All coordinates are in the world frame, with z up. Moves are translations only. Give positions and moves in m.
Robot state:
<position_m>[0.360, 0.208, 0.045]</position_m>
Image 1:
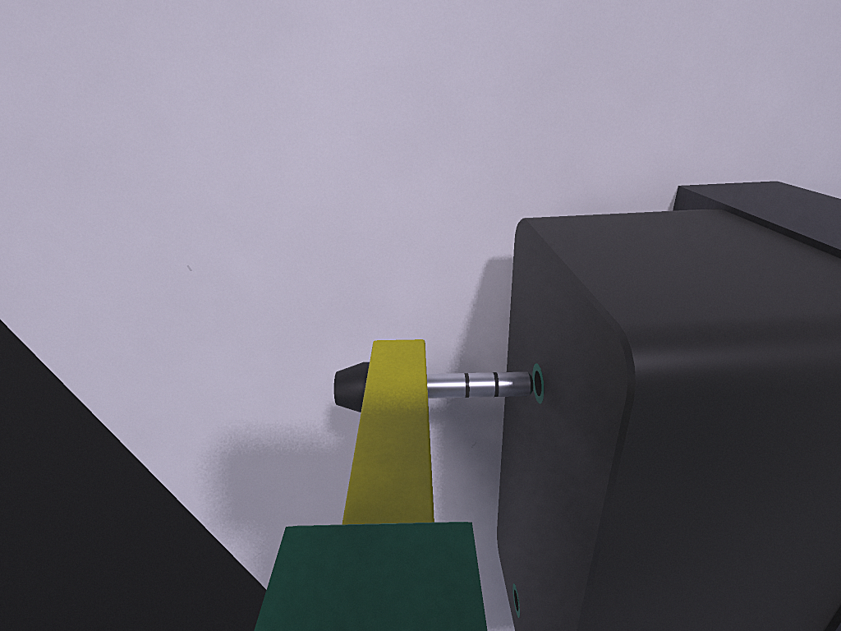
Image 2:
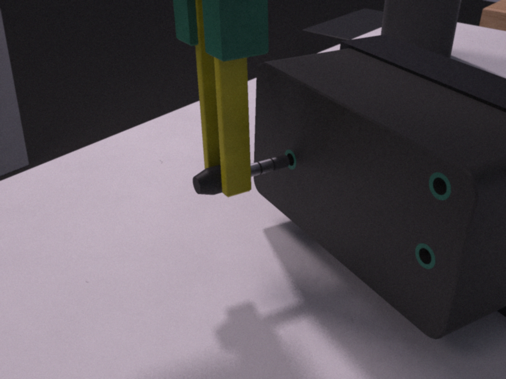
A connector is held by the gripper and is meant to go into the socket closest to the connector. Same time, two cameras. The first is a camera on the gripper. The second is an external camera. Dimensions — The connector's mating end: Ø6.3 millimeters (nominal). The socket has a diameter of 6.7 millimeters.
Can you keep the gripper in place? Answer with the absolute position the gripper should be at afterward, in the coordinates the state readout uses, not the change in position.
[0.360, 0.208, 0.045]
